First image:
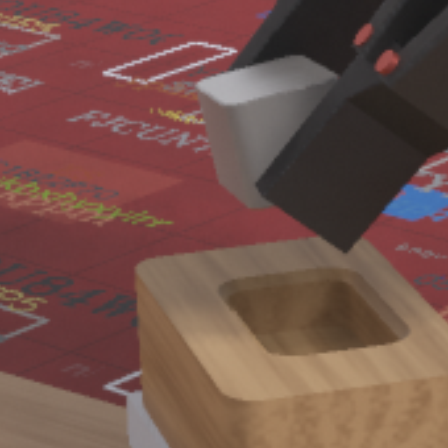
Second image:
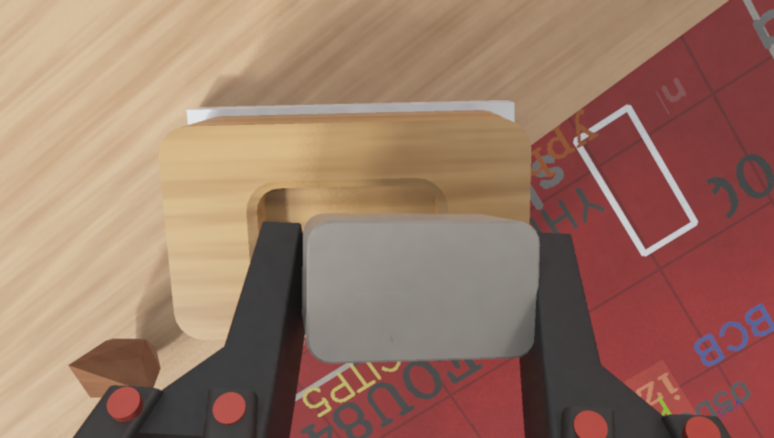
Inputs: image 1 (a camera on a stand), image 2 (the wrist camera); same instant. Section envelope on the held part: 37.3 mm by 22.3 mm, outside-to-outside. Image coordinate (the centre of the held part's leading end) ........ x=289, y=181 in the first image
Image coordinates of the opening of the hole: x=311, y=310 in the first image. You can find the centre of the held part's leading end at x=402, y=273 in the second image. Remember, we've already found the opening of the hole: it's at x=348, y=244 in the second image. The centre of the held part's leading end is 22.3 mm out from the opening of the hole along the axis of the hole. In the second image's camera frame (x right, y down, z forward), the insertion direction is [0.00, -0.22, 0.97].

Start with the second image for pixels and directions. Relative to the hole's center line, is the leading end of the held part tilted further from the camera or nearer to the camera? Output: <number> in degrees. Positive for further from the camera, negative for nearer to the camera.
+10

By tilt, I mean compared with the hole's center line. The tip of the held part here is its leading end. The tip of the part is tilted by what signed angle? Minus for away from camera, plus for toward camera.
-10°

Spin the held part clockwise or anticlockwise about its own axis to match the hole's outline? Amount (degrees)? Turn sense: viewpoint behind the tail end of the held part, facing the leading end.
3 degrees anticlockwise

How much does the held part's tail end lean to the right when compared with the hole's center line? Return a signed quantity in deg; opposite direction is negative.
+8

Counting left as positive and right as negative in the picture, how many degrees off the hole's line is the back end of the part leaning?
-8°

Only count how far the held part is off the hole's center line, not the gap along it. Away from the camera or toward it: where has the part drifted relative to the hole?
Toward it

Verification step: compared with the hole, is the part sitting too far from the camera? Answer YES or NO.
NO
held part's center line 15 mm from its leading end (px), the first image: x=271, y=106
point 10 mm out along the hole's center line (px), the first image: x=309, y=260
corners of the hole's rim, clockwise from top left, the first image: x=220, y=284, x=343, y=268, x=407, y=337, x=276, y=355
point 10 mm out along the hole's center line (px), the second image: x=345, y=257
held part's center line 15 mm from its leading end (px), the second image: x=419, y=285
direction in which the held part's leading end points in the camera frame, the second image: [-0.16, -0.06, 0.99]
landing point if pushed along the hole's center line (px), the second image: x=400, y=242
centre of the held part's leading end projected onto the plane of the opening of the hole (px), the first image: x=293, y=290
